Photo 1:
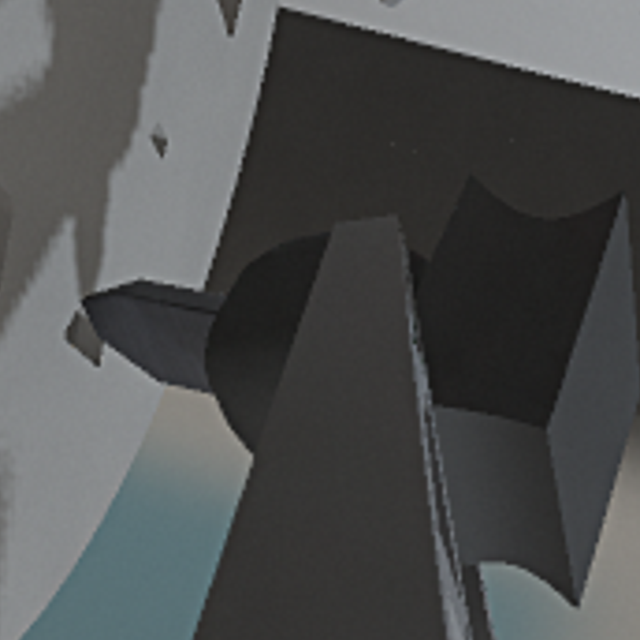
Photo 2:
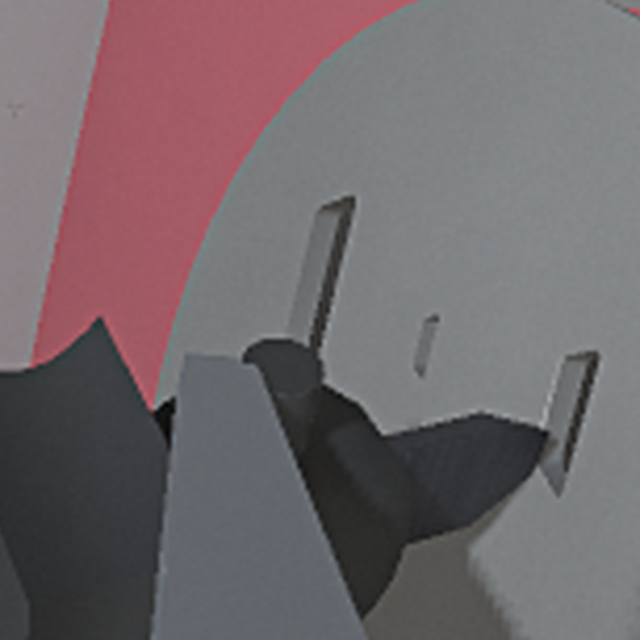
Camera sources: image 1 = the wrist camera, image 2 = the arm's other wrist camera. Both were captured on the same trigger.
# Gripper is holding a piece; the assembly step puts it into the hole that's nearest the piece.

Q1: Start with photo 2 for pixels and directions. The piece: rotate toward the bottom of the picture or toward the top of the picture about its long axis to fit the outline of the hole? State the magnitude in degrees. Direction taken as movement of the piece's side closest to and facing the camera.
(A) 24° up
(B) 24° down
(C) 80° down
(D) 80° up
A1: A
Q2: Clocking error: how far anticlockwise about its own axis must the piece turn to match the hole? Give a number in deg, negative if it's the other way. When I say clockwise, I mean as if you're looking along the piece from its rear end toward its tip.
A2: 24
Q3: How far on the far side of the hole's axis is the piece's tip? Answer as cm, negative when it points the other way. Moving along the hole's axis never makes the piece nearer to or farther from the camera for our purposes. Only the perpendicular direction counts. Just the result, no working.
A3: 0.27
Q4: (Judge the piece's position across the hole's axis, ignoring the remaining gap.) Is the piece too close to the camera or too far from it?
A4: Too far
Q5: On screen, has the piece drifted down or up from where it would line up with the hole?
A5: Down
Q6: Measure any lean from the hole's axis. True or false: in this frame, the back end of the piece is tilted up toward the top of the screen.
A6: False
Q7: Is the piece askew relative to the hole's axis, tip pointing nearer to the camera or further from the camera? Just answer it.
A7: nearer
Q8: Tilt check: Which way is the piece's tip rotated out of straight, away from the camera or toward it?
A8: The tip is rotated 7° toward the camera.
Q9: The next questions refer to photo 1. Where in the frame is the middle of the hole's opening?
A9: [90, 332]
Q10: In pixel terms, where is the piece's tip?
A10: [94, 314]
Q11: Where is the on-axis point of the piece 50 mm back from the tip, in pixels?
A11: [507, 393]
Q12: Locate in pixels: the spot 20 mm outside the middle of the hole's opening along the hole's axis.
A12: [247, 381]
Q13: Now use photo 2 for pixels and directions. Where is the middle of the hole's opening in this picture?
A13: [563, 417]
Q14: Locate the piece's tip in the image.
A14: [536, 447]
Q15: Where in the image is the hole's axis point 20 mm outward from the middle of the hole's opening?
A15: [408, 408]
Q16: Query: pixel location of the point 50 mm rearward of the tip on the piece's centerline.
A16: [75, 562]
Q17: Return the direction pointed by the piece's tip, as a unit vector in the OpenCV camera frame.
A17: [0.89, -0.11, 0.45]
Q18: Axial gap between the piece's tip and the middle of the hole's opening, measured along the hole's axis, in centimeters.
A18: 0.11 cm
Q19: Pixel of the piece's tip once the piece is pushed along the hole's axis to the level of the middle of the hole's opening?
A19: [543, 448]
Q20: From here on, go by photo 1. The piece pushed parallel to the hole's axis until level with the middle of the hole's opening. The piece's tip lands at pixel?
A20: [85, 311]
